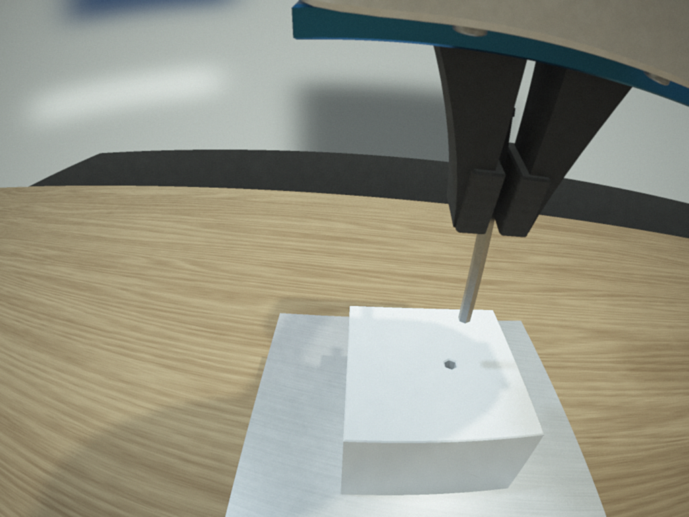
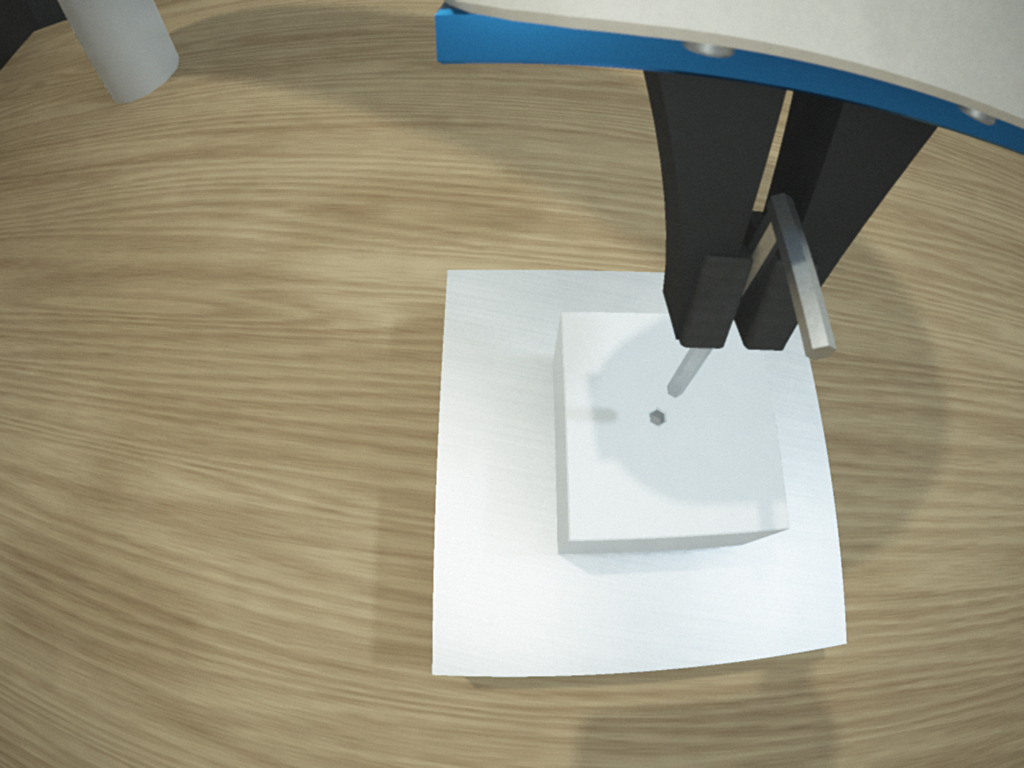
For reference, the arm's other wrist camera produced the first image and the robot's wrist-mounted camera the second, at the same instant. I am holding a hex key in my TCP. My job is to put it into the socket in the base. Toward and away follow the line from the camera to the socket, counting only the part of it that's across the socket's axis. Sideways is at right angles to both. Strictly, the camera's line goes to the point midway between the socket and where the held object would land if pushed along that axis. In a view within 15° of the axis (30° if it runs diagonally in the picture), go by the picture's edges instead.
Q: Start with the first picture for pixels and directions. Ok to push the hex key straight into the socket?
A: Yes. It's lined up and straight, so guide it straight in.
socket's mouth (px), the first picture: (450, 363)
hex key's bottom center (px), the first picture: (463, 320)
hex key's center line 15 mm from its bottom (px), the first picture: (475, 275)
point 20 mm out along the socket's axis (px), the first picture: (464, 312)
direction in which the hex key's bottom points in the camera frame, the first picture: [-0.03, 0.86, 0.50]
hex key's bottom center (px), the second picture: (674, 390)
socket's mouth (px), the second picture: (657, 416)
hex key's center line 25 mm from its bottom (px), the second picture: (710, 334)
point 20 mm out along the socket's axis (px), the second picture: (680, 385)
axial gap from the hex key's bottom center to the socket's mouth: 1.7 cm
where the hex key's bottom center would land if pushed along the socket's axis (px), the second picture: (655, 417)
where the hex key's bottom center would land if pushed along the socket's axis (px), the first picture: (452, 363)
